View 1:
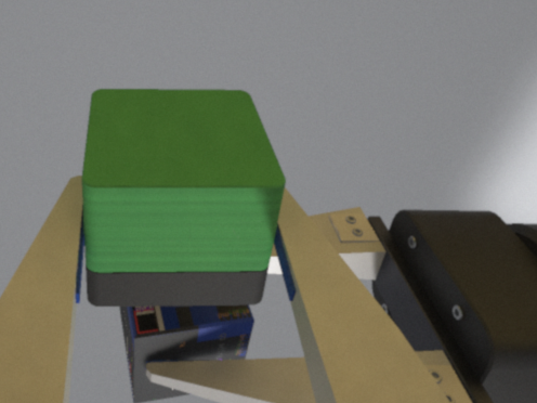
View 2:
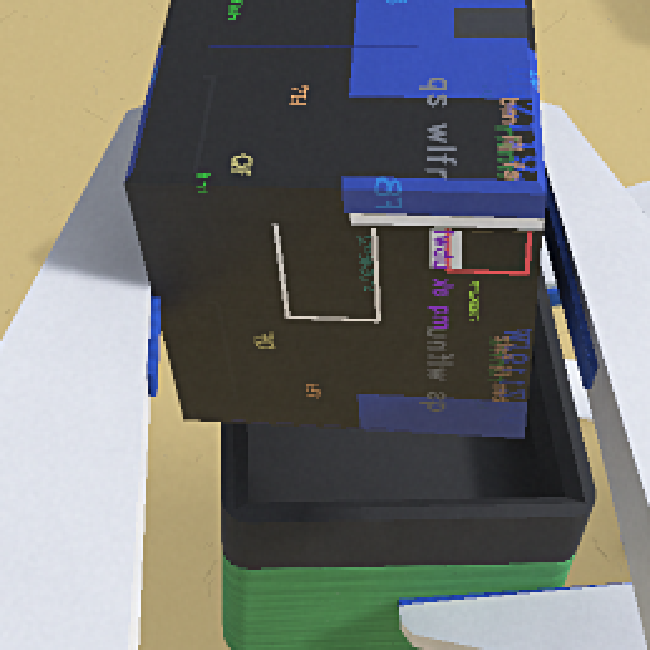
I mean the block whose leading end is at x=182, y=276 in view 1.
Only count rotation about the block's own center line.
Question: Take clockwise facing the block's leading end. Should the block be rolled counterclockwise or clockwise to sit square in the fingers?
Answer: clockwise

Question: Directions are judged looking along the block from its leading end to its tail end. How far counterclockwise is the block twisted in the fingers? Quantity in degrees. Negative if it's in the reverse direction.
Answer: 7.9

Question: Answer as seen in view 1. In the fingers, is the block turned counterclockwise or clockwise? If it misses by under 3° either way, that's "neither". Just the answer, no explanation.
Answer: counterclockwise

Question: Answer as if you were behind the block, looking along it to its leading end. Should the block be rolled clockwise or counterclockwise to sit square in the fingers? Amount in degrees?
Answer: 7.9° counterclockwise
